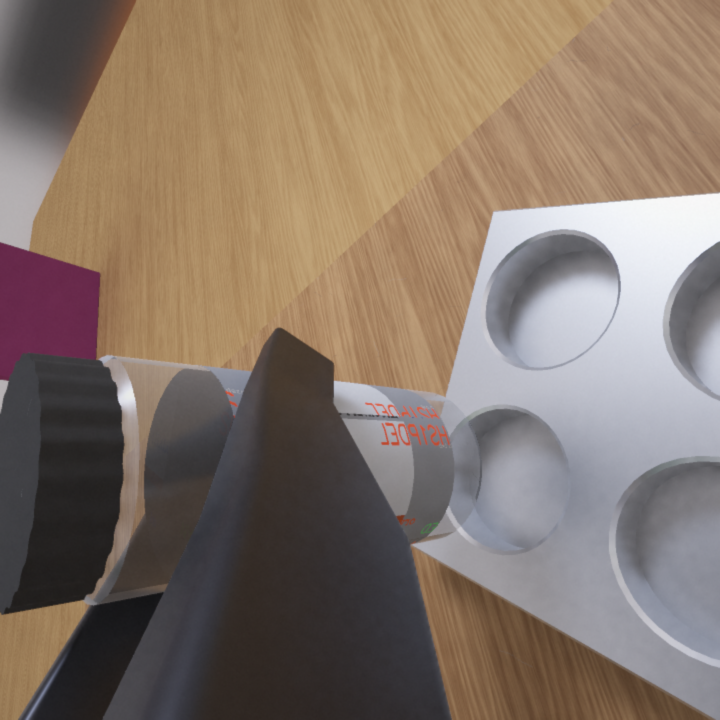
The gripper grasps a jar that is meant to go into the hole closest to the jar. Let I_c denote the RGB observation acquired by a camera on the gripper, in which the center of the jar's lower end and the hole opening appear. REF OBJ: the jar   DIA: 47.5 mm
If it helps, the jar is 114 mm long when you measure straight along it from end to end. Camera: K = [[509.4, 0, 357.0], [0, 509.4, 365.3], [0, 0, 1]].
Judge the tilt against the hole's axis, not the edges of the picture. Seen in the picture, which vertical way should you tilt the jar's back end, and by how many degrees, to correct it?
Up, 5°

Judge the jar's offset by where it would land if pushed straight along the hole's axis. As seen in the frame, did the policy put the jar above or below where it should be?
Above

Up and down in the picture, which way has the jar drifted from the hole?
Up

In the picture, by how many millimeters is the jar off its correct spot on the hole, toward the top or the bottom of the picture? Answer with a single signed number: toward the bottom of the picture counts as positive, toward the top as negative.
-1.7 mm

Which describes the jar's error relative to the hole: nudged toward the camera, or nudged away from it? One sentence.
It's nudged away from the camera.
